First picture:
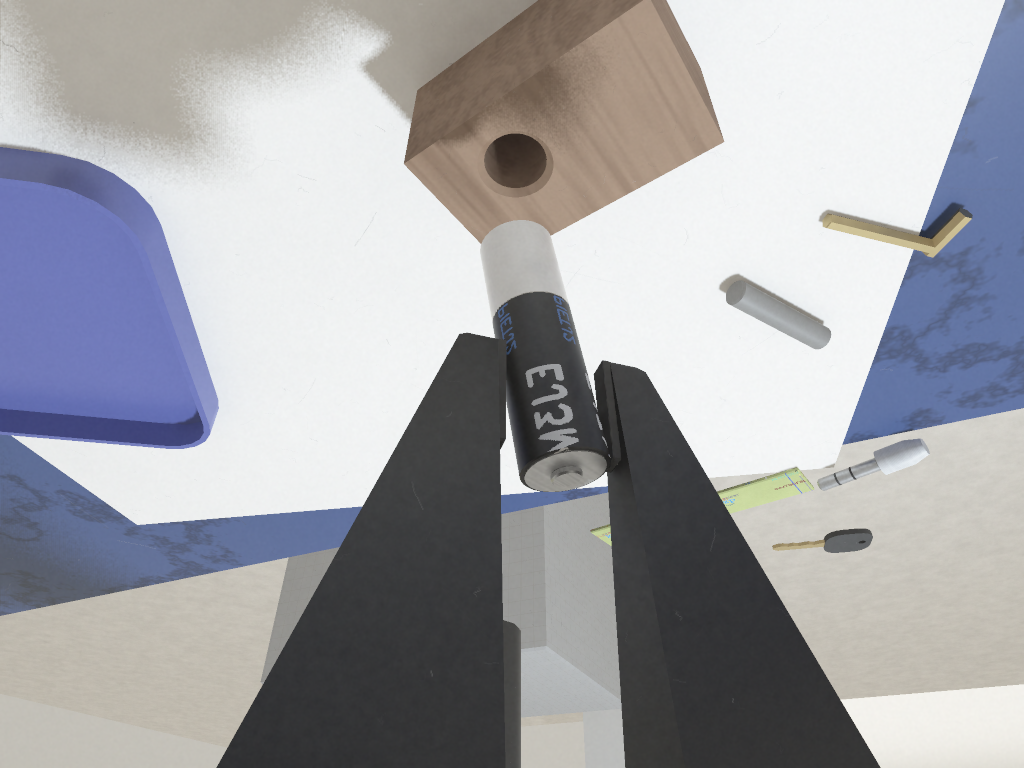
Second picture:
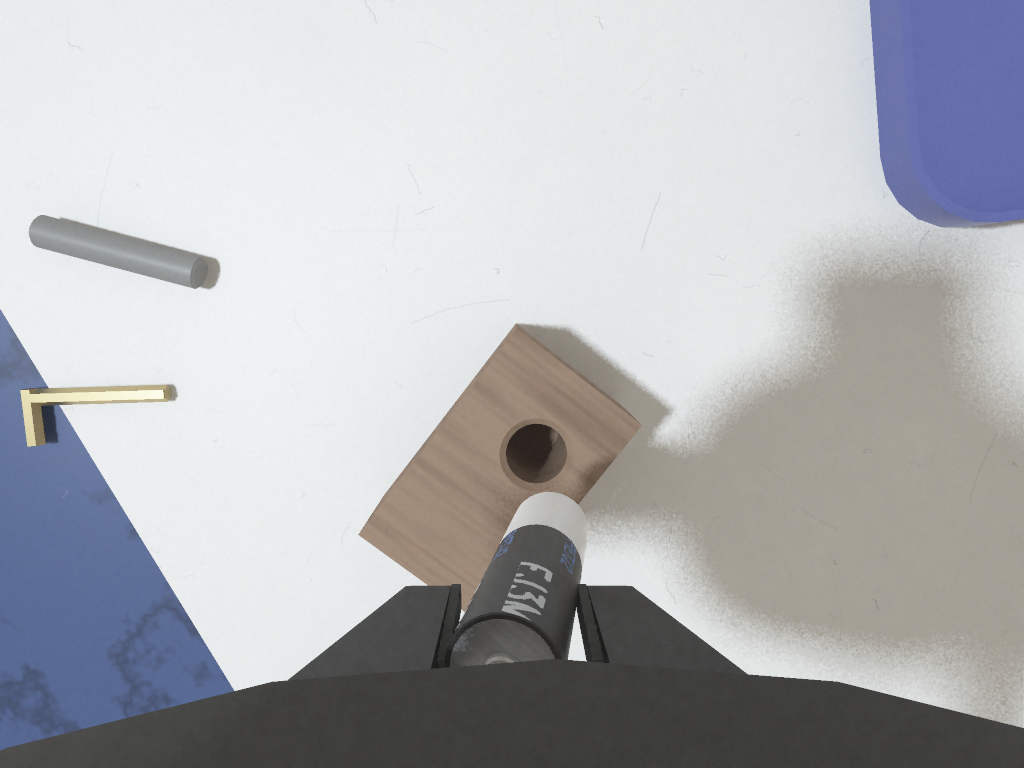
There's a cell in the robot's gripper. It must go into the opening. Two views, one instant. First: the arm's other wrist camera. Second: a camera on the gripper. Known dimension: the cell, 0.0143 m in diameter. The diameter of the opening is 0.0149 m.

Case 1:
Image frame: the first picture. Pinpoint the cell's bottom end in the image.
[515, 247]
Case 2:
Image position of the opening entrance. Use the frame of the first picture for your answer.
[515, 165]
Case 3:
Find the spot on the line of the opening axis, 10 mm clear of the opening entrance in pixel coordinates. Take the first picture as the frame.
[515, 191]
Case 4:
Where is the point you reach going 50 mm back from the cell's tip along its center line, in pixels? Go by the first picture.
[565, 472]
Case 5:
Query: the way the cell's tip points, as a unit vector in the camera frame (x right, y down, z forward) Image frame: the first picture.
[-0.15, -0.81, 0.57]
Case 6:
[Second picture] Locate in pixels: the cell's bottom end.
[550, 527]
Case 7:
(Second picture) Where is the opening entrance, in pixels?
[536, 455]
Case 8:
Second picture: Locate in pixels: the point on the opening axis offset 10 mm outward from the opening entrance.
[538, 465]
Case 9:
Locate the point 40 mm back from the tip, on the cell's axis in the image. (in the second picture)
[516, 630]
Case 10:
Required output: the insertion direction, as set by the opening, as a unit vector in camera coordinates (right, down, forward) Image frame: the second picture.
[0.00, -0.13, 0.99]
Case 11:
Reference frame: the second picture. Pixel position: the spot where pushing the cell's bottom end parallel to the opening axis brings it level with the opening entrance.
[542, 478]
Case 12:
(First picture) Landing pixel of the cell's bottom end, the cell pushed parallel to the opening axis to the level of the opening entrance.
[516, 143]
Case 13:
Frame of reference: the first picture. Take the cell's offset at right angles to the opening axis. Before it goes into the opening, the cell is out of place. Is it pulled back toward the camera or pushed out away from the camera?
Pulled back
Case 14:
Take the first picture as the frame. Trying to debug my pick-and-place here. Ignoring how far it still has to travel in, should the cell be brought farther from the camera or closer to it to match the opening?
Farther
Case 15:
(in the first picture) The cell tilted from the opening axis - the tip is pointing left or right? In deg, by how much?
left, 9°
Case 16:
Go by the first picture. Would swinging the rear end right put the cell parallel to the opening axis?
no
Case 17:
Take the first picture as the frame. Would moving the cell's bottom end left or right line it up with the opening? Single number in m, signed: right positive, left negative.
0.000
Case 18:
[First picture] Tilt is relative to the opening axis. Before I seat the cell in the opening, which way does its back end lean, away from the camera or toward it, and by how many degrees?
Away from the camera, by 3 degrees.
